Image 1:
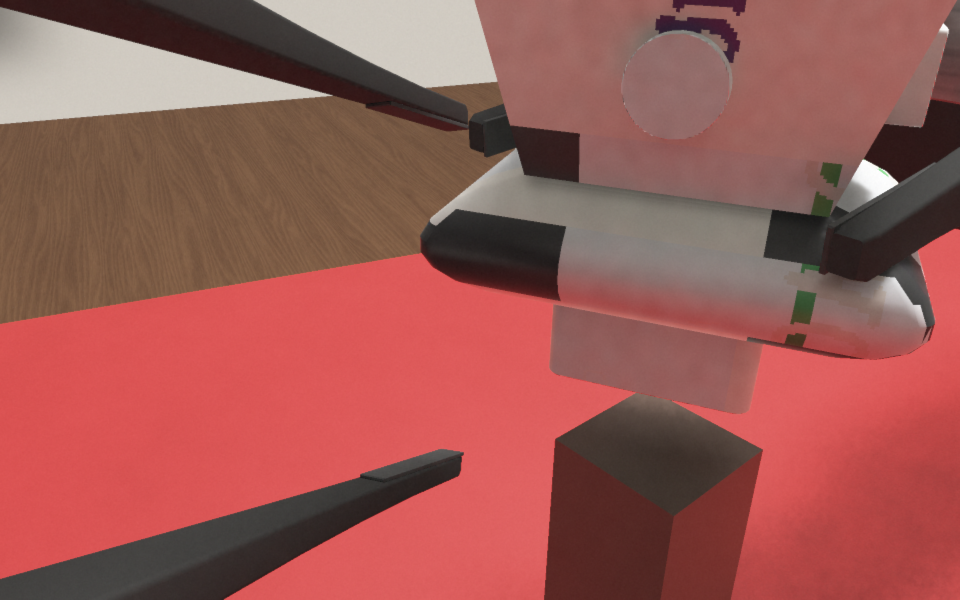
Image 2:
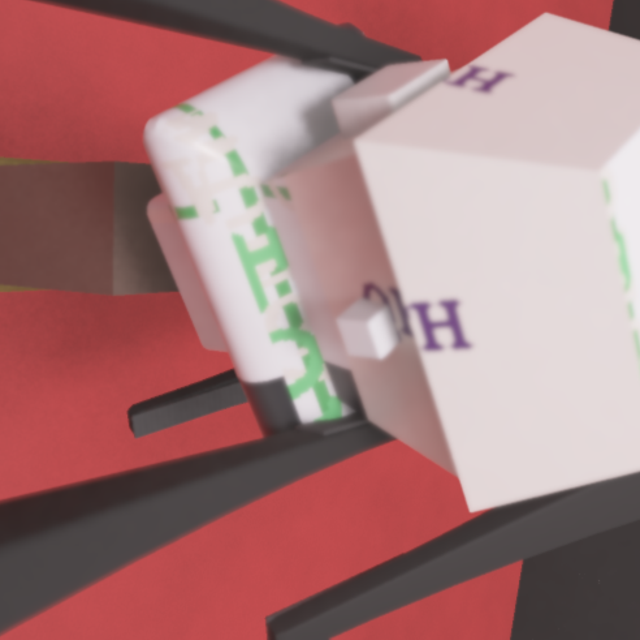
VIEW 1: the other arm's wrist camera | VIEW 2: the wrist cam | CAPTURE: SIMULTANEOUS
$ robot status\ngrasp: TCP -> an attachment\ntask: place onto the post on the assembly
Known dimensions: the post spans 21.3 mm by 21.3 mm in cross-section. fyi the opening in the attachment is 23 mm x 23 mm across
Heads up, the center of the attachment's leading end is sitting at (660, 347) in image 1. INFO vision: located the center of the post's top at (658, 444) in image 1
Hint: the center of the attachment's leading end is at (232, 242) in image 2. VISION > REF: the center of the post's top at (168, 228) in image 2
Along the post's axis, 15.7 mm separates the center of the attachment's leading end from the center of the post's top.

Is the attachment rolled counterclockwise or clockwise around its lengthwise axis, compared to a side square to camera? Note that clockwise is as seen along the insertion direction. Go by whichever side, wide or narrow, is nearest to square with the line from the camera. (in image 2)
counterclockwise
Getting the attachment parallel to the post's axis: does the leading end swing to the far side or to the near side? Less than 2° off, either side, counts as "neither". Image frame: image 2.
neither
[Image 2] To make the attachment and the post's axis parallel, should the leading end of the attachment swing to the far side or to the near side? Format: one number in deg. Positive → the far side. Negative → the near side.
0
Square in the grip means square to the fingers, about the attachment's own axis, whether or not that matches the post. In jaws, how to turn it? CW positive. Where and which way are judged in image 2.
+27°
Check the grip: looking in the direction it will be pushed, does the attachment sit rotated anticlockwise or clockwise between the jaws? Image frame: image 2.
It sits rotated anticlockwise between the jaws.
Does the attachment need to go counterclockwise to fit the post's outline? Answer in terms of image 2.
No
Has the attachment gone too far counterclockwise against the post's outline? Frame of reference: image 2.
Yes
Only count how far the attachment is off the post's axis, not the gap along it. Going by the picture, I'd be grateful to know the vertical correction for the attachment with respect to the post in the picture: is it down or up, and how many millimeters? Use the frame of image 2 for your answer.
Up, 2 mm
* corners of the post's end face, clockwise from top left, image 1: (554, 438), (645, 386), (763, 449), (673, 516)
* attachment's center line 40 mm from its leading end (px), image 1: (702, 49)
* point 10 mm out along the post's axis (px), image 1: (666, 386)
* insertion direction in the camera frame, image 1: [-0.01, 0.89, 0.45]
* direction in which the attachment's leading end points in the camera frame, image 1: [-0.02, 0.89, 0.46]
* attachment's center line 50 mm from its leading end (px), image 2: (502, 249)
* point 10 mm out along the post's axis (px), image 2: (208, 229)
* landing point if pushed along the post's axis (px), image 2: (168, 239)
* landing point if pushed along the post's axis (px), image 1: (648, 438)
